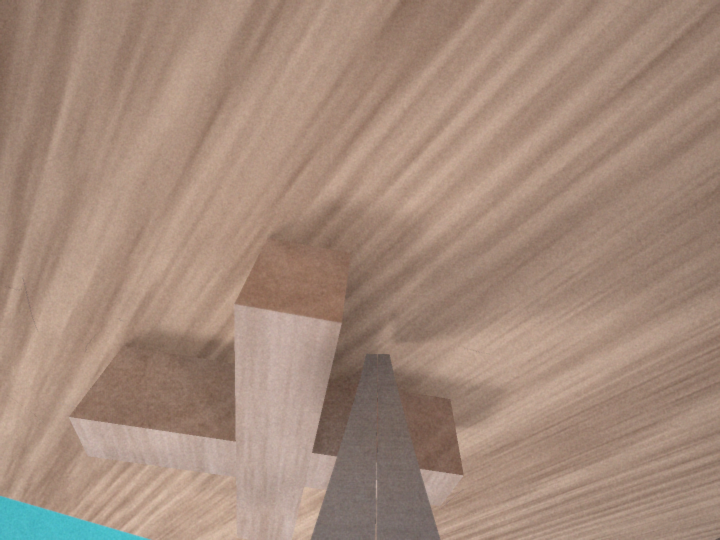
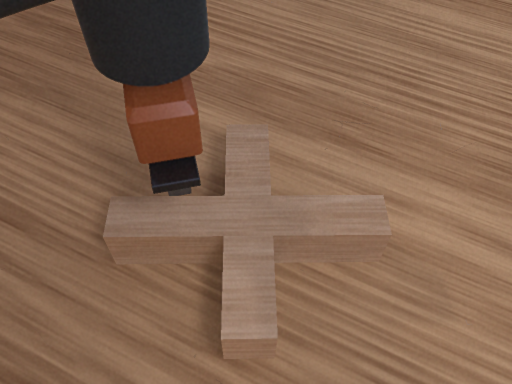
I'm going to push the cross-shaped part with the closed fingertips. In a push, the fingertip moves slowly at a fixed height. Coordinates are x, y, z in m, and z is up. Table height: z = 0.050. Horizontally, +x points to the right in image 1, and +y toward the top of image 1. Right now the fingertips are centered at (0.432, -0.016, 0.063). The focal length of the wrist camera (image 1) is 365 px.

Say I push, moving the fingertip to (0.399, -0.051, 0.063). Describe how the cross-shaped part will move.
It slides along with almost no turn.
